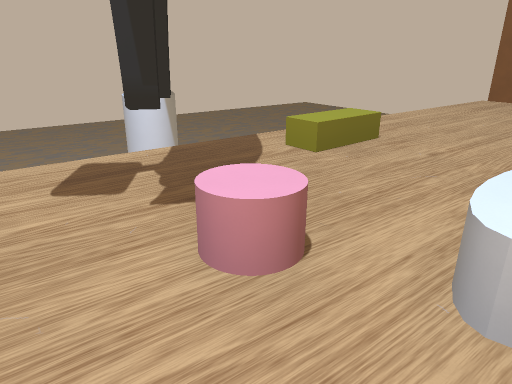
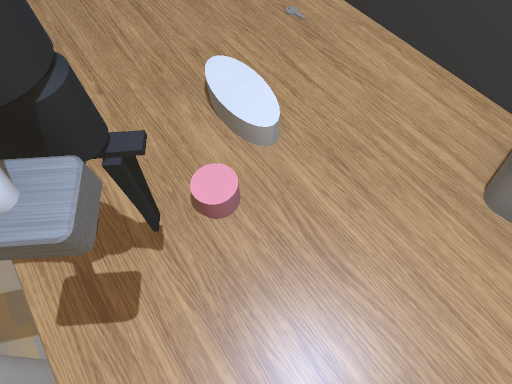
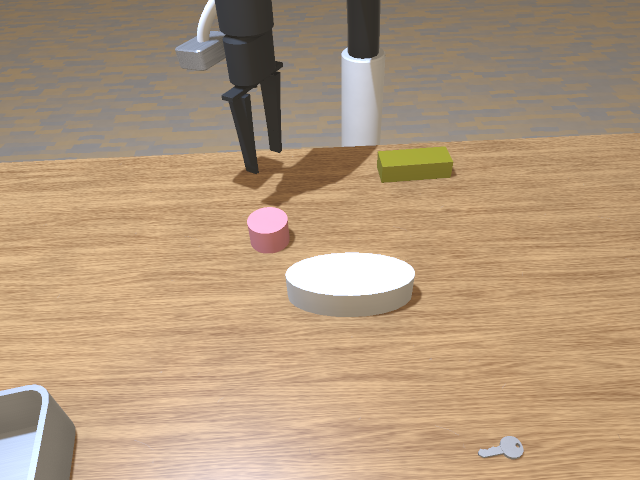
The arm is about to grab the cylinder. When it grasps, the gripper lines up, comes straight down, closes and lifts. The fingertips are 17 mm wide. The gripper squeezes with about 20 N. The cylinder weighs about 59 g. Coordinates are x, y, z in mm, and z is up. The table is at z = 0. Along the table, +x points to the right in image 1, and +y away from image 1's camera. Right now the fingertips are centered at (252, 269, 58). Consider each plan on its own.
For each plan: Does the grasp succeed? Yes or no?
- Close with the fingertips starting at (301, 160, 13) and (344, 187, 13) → No
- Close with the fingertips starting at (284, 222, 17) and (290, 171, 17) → No
